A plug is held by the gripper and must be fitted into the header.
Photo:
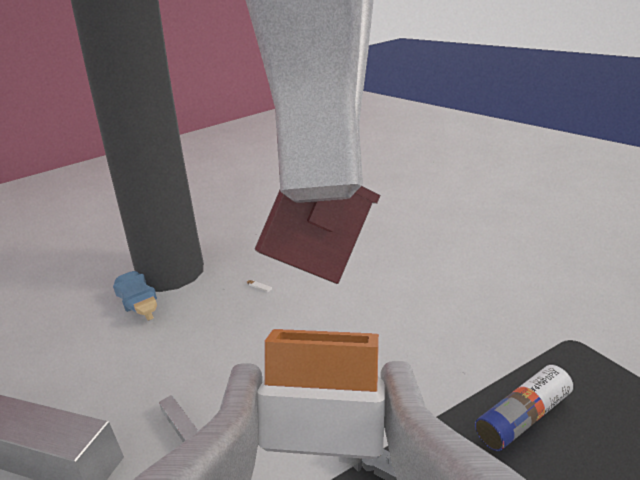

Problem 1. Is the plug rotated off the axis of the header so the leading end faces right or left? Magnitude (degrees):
left, 23 degrees
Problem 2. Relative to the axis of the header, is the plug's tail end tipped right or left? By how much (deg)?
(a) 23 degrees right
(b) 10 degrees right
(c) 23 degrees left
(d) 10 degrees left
a
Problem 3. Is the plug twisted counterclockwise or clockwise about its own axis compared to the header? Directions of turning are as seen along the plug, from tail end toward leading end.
counterclockwise
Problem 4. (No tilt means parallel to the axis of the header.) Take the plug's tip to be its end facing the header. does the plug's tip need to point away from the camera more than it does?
yes
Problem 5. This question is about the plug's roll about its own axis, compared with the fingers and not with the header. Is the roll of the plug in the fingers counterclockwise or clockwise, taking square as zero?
counterclockwise
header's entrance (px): (322, 337)
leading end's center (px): (296, 267)
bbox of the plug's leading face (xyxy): [253, 249, 338, 285]
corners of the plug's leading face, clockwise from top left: (253, 249), (331, 280), (338, 285), (258, 253)
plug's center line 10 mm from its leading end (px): (315, 223)
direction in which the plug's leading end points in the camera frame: [-0.39, 0.92, -0.02]
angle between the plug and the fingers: 27 degrees
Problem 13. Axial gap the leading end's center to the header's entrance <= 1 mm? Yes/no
no
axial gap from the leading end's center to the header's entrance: 15.0 mm
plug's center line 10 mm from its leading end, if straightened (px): (296, 220)
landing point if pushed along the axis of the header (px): (296, 337)
